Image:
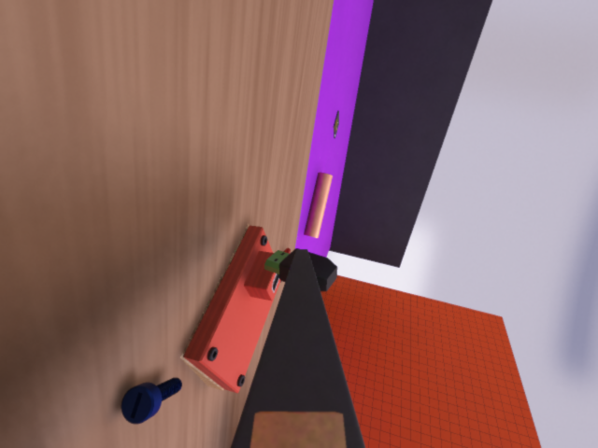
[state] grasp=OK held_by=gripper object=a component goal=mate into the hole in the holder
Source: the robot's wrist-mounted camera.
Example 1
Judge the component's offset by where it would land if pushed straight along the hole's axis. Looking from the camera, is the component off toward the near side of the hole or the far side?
Near side
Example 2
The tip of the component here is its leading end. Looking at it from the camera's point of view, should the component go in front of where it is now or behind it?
behind
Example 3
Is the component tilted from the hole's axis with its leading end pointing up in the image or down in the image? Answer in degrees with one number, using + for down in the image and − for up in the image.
-9
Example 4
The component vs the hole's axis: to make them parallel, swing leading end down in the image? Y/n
yes
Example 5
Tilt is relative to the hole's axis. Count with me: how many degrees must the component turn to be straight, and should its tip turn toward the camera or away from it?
6 degrees, toward the camera.
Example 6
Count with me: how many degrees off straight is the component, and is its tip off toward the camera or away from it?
6 degrees, away from the camera.
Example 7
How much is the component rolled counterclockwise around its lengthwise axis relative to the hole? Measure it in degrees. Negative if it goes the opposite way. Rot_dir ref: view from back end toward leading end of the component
-23
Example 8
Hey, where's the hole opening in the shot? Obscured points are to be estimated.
[277, 277]
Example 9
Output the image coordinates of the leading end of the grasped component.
[272, 258]
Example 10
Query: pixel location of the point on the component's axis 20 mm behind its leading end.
[307, 270]
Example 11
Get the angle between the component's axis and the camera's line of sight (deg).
62
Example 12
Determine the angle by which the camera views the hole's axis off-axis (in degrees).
69
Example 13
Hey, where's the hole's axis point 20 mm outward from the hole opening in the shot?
[312, 283]
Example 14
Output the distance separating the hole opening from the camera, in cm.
18.1 cm
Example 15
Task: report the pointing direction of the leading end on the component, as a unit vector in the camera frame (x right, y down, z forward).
[-0.88, -0.24, 0.41]
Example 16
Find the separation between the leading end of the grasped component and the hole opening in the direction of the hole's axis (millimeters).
2.6
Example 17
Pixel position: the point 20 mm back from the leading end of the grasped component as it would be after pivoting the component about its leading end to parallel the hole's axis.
[310, 264]
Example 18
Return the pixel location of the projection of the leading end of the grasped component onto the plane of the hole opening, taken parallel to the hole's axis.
[267, 257]
